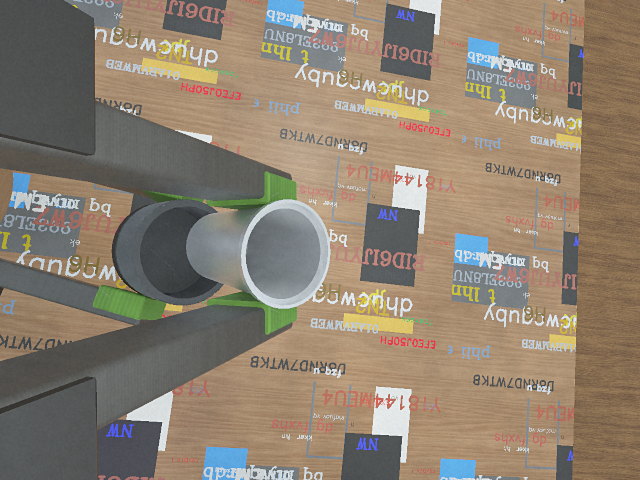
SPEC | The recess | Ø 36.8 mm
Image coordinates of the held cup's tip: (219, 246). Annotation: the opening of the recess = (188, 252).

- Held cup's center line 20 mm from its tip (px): (244, 249)
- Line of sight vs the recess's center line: 23.8°
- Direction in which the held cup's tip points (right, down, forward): [-0.65, -0.04, 0.76]
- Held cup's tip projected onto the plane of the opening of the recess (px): (204, 245)

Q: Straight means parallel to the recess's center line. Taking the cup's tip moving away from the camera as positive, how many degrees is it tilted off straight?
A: 1.9°

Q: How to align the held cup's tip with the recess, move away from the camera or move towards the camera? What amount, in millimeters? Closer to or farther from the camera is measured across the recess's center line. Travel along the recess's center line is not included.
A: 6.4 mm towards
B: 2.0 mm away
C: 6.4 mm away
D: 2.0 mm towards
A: A

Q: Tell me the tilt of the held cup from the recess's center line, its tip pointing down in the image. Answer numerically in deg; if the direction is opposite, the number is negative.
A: -1.5
